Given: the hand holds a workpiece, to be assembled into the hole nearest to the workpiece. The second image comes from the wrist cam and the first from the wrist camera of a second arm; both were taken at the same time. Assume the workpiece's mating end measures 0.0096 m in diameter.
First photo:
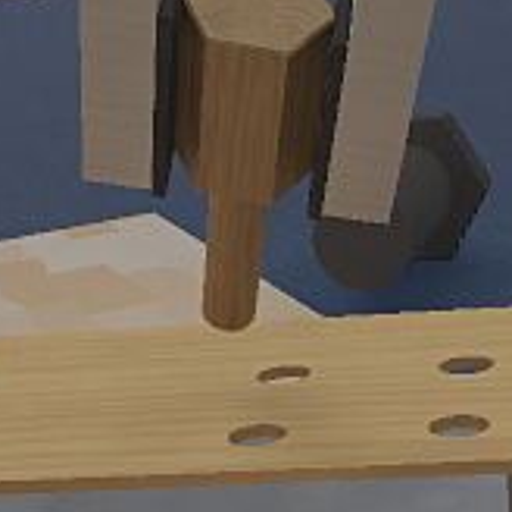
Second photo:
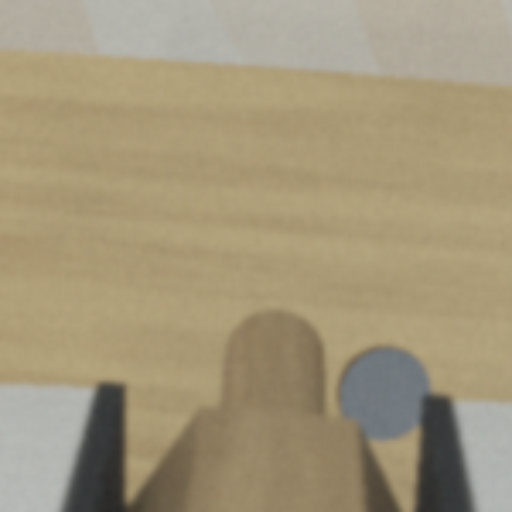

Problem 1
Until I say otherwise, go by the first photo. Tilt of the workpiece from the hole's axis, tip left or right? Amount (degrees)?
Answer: 9° left
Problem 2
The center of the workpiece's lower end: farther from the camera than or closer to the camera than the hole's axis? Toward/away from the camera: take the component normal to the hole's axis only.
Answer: Farther
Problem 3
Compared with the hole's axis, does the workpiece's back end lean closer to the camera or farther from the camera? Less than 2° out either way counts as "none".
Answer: Closer
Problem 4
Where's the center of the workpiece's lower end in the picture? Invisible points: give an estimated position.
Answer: [228, 310]
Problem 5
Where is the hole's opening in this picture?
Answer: [283, 374]
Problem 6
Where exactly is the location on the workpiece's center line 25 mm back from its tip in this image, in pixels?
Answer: [238, 205]
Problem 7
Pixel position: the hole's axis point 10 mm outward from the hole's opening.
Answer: [277, 320]
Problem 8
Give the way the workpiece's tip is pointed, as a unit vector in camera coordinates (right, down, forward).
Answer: [-0.12, 0.51, 0.85]
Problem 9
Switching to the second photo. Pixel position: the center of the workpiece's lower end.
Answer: [274, 356]
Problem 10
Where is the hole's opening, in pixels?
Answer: [383, 392]
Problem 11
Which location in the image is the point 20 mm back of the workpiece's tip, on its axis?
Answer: [271, 444]
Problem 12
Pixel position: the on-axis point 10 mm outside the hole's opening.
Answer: [366, 377]
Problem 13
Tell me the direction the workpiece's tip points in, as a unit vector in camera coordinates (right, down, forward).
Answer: [0.02, -0.35, 0.94]
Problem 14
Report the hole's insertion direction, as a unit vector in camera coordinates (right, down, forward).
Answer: [0.23, 0.19, 0.95]
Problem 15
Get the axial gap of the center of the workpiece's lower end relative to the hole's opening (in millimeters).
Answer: 12.0
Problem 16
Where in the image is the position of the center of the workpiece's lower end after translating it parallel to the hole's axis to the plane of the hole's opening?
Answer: [301, 375]
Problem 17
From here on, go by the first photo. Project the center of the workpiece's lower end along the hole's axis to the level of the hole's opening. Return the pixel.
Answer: [237, 375]
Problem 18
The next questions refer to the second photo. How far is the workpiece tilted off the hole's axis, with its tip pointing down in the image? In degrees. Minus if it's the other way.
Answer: -32
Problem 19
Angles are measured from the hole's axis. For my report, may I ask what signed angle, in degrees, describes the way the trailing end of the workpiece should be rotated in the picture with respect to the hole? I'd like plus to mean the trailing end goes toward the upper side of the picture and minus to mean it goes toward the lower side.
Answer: +32°
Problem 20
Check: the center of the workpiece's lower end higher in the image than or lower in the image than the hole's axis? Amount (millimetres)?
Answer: 2.1 mm higher
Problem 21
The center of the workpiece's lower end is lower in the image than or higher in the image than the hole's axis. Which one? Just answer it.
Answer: Higher
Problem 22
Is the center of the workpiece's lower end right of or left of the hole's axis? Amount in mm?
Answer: 8.5 mm left
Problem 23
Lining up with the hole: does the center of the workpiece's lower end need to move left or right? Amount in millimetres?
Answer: 8.5 mm right
